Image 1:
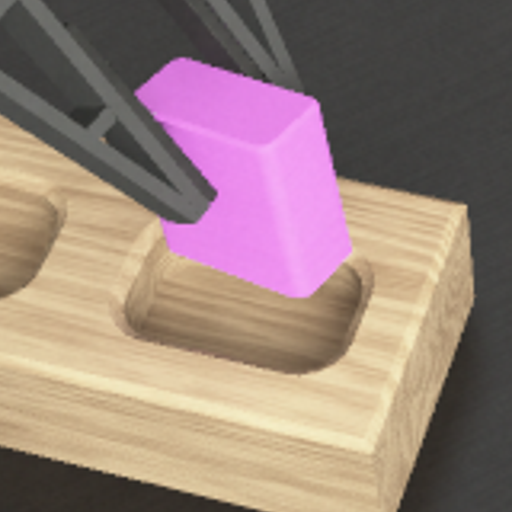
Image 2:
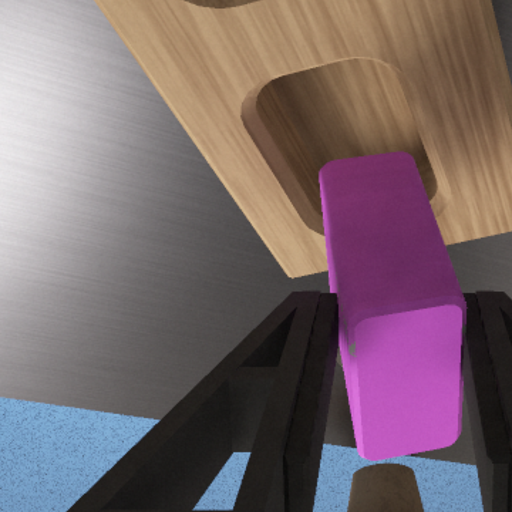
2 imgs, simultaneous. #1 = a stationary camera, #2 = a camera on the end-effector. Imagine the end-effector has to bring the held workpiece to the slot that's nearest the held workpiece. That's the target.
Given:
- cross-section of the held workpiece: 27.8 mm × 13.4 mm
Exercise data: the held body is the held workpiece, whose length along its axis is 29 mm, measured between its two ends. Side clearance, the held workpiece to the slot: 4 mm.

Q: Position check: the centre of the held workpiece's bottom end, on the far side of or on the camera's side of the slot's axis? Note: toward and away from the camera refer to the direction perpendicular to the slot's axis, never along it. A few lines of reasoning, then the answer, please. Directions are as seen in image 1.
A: Image 1: leading end at (259, 250), slot at (241, 290)
Image 2: leading end at (369, 228), slot at (353, 159)
Let g be the gap along the axis, d the offset away from image 1's camera, and s the offset to the right in image 1
s ≈ 4.0 mm
In image 1 it looks 5.2 mm out along the axis: 0.59 g + 0.81 d - 0.01 s = 5.2
In image 2 it looks 10.3 mm out along the axis: 0.74 g - 0.49 d + 0.45 s = 10.3
Solving: g = 10.6 mm, d = -1.3 mm
Final answer: camera's side
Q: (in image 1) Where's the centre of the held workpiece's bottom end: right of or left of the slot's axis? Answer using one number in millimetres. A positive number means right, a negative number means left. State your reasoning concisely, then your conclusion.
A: Leading end at (259, 250), slot at (241, 290)
Gap along the axis ≈ 10.5 mm
Pushed straight in, it lands at (268, 290)
Its miss has a component of 26.3 px right
Scale that way ≈ 6.52 px/mm
Offset = 26.3 / 6.52 = 4.0 mm
Final answer: +4.0
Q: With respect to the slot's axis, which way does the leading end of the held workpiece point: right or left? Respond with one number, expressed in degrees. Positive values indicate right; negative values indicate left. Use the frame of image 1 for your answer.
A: +2
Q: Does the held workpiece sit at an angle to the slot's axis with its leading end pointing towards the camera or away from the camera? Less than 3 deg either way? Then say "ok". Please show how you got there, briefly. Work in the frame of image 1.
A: If it were straight, the held workpiece would be seen about 37° from end-on
It's seen about 51° from end-on
Its rear end leans 51 - 37 = 14° away from the camera, so its leading end points towards the camera
Final answer: towards
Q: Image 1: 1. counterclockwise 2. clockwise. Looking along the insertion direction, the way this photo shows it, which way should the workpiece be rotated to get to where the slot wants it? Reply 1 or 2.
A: 1
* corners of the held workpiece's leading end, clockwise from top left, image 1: (168, 249), (218, 203), (352, 250), (303, 300)
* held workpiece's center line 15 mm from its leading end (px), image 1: (239, 173)
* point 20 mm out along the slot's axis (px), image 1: (223, 212)
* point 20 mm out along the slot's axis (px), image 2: (356, 269)
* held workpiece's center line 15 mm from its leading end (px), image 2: (388, 303)
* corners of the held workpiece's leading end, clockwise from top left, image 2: (322, 162), (408, 151), (410, 285), (335, 297)
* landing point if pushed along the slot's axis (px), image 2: (367, 174)
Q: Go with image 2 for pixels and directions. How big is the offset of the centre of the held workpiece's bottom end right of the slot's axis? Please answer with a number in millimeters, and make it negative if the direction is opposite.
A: +2.1
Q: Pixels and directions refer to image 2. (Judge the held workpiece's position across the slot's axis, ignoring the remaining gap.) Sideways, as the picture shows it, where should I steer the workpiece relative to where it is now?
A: Further left
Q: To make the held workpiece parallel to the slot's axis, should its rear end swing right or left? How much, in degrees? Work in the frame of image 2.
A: 8 deg left
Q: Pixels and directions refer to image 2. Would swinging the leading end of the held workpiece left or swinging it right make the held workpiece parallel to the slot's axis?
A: right
